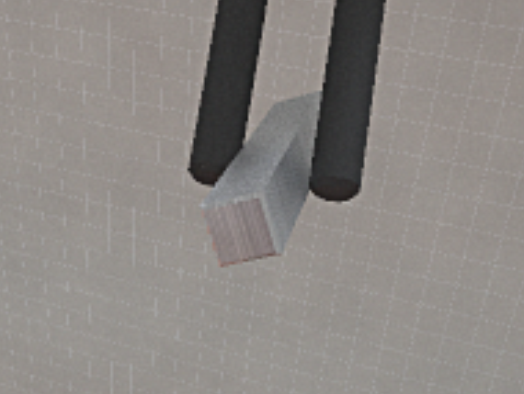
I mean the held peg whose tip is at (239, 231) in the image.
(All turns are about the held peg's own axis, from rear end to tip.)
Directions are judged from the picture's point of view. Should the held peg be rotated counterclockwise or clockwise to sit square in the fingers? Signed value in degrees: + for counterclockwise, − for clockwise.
-23
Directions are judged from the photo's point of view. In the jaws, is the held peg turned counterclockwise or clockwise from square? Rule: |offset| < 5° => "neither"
Counterclockwise
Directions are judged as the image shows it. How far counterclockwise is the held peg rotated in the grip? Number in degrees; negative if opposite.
23
